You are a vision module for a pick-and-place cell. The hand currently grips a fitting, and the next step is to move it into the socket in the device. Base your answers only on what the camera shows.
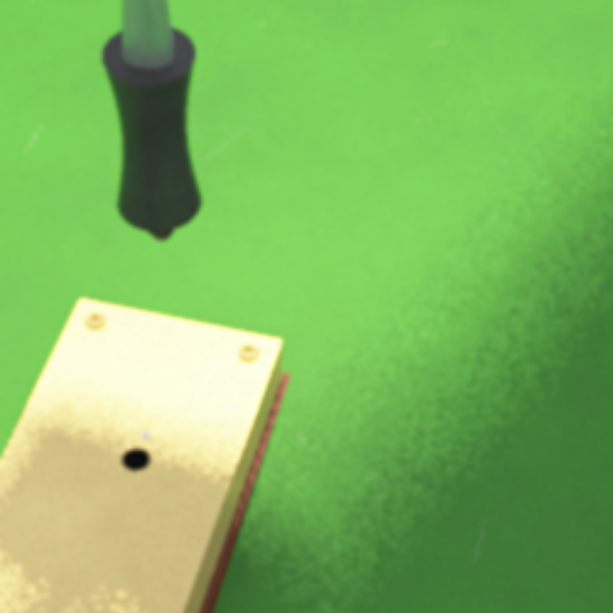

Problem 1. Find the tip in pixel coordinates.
(161, 235)

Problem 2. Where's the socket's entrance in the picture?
(136, 459)

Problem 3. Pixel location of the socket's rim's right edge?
(150, 457)

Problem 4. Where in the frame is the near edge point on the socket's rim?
(137, 471)

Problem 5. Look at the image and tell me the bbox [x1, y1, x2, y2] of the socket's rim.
[121, 447, 150, 471]

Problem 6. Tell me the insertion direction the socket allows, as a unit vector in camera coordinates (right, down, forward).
[0.05, 0.70, 0.71]

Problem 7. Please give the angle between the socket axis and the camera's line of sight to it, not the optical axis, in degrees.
37°

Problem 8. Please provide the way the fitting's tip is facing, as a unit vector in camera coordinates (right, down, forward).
[0.04, 0.66, 0.75]

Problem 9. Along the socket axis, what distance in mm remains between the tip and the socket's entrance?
62.9 mm

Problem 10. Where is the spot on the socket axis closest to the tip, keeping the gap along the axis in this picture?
(106, 227)

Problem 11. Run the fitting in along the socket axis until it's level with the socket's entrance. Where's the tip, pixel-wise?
(182, 467)

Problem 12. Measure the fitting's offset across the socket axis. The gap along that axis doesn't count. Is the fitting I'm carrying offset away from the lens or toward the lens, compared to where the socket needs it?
It's offset toward the lens.

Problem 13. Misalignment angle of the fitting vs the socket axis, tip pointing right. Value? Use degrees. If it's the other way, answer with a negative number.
-1

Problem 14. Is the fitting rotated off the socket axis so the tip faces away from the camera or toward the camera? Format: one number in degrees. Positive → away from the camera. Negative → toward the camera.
3

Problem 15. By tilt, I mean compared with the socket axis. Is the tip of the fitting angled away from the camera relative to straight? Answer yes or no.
yes

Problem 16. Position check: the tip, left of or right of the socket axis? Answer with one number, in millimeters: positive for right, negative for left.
8.8

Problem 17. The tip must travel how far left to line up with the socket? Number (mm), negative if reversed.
8.8
